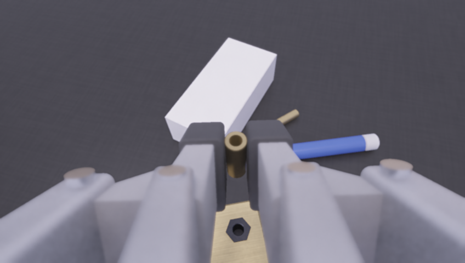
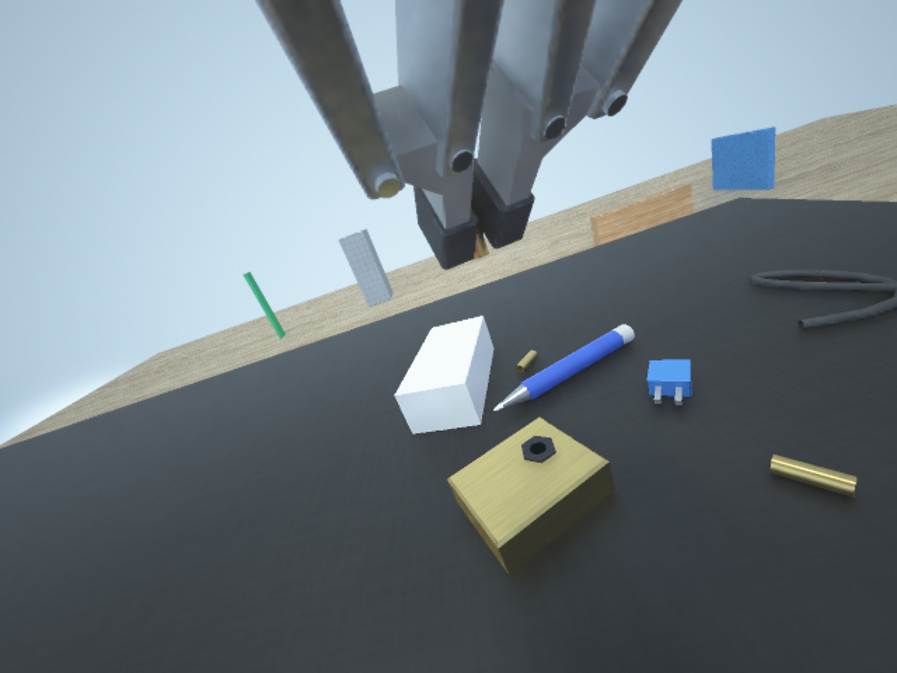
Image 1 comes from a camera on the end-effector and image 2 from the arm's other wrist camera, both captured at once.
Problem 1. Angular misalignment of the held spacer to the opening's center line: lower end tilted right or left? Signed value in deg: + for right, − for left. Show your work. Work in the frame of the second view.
Lower end at (479, 256)
10 mm back along its center line: (470, 225)
If it were straight, that would be at (470, 225)
The difference has a component of 0.0 px right
At about 3.3 px/mm, that's 0.0 / 3.3 = 0.0 mm
Its upper end leans asin(0.0 / 10) = 0° that way
Answer: 0
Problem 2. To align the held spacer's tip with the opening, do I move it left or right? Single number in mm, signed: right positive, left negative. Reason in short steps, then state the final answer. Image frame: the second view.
Lower end at (479, 256), opening at (537, 447)
Gap along the axis ≈ 81.0 mm
Pushed straight in, it lands at (537, 447)
Its miss has a component of 0.0 px right
Scale that way ≈ 2.51 px/mm
Offset = 0.0 / 2.51 = 0.0 mm
Answer: 0.0
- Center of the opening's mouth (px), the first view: (238, 229)
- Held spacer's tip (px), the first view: (236, 169)
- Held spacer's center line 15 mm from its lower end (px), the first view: (235, 146)
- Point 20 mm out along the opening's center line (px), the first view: (238, 219)
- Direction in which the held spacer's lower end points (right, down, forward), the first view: [0.03, 0.52, 0.85]
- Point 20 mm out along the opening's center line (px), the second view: (525, 408)
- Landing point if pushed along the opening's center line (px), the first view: (238, 229)
